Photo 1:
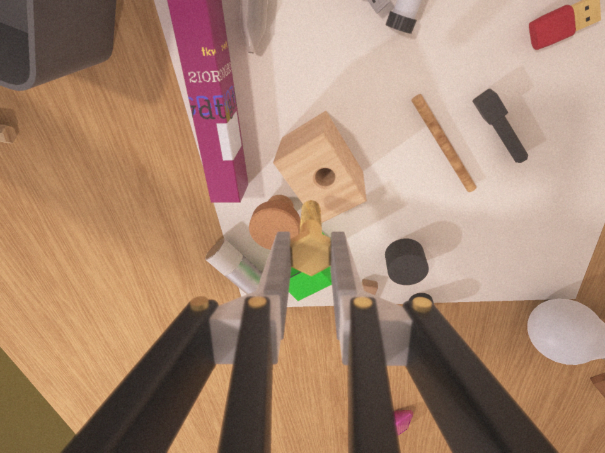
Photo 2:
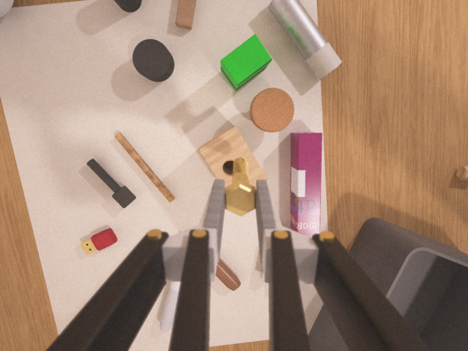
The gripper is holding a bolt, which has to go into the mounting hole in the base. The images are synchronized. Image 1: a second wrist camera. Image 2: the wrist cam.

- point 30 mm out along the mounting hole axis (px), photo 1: x=323, y=205
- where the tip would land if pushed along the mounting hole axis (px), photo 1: x=313, y=188
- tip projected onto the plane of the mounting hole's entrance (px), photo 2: x=238, y=159

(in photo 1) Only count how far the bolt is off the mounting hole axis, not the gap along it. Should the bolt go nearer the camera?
Yes

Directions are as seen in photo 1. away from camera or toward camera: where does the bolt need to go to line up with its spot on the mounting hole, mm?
toward camera, 7 mm
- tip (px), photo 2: x=240, y=163
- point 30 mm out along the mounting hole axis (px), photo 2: x=231, y=175
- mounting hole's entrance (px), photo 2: x=230, y=168
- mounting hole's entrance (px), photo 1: x=325, y=178

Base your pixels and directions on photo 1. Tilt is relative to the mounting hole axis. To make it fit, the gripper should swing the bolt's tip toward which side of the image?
Right

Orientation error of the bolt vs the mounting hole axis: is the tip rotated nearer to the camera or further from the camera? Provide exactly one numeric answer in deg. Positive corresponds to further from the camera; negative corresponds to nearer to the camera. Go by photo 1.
+12

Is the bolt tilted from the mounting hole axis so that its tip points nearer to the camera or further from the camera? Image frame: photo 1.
further
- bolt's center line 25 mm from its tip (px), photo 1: x=310, y=227
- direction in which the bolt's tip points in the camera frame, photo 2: [0.02, -0.38, 0.93]
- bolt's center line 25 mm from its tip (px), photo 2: x=240, y=178
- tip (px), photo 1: x=311, y=208
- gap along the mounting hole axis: 23 mm

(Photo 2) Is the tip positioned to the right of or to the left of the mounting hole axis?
right

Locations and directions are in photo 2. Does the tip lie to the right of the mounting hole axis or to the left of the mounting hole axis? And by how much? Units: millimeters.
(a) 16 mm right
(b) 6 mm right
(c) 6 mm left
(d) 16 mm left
b

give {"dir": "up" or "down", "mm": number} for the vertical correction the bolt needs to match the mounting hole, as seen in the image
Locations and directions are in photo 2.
{"dir": "down", "mm": 6}

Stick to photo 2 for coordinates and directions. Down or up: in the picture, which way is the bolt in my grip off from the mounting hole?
up
